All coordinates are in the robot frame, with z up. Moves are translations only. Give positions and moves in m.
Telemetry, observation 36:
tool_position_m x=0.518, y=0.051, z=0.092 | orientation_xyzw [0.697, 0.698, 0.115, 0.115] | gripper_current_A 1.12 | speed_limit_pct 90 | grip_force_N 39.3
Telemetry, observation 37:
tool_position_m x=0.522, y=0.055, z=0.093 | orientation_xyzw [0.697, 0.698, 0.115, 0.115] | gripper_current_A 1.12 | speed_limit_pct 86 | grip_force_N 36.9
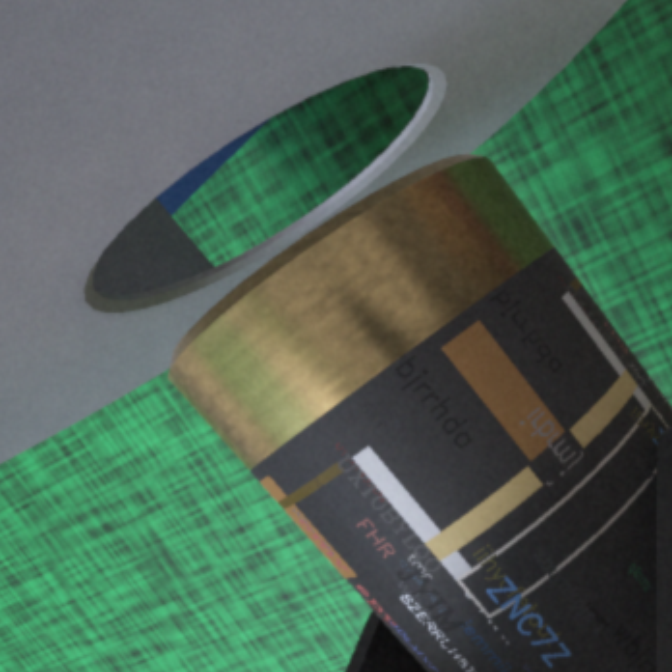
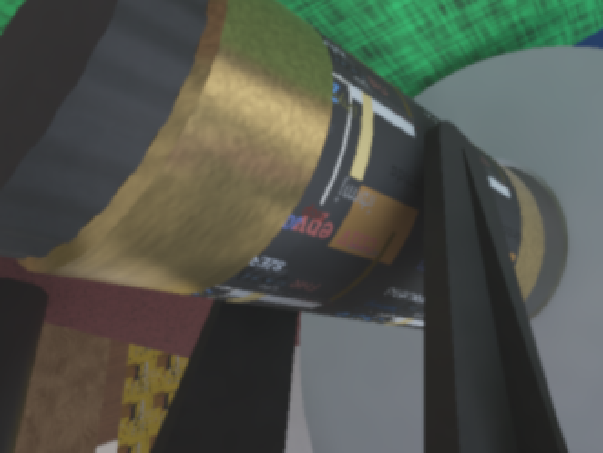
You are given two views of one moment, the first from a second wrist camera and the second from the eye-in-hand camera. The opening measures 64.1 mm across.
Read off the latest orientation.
[0.697, 0.698, 0.115, 0.115]
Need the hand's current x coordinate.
0.522
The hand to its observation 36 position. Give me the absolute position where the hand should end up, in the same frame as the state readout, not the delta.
x=0.518, y=0.051, z=0.092
